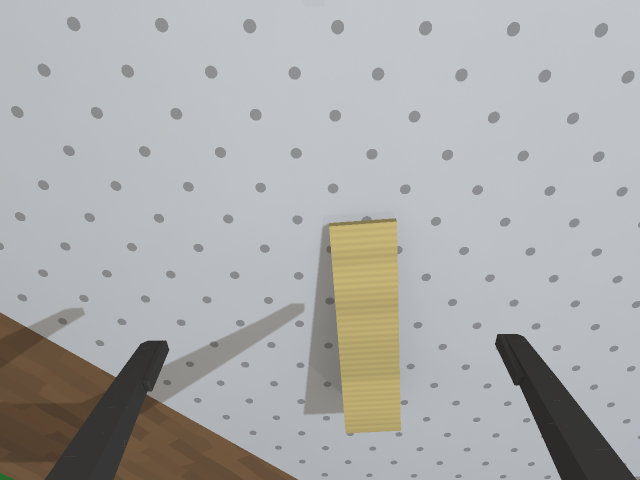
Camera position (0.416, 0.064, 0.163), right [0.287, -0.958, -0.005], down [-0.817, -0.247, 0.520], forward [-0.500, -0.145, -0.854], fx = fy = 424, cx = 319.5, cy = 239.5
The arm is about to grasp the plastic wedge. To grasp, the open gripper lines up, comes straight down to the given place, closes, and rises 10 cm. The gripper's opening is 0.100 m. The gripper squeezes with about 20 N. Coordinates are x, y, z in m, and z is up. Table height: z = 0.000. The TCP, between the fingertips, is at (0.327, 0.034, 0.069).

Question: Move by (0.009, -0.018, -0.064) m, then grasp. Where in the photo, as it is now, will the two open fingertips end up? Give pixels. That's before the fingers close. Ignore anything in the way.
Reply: (257, 231) and (490, 226)

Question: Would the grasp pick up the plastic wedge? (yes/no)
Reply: no

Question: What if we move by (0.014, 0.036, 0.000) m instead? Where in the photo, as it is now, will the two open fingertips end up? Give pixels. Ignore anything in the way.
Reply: (45, 283) and (404, 275)
